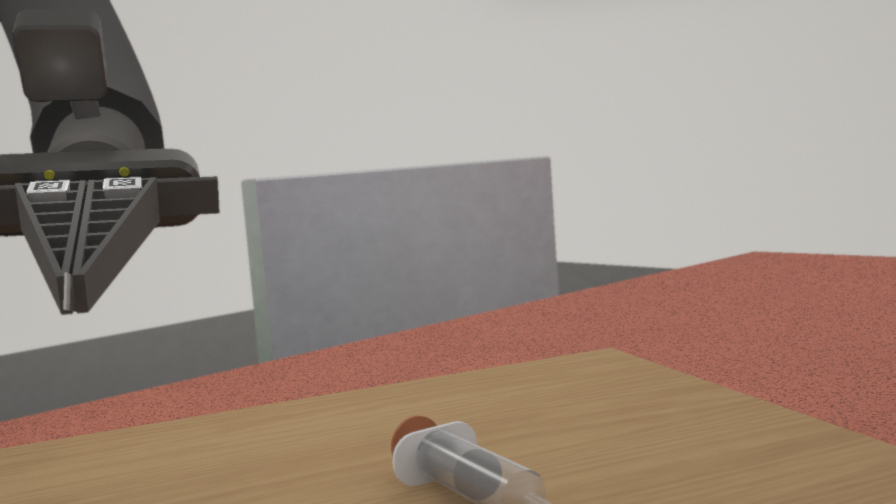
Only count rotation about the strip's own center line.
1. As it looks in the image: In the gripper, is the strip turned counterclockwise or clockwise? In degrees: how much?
clockwise, 5°
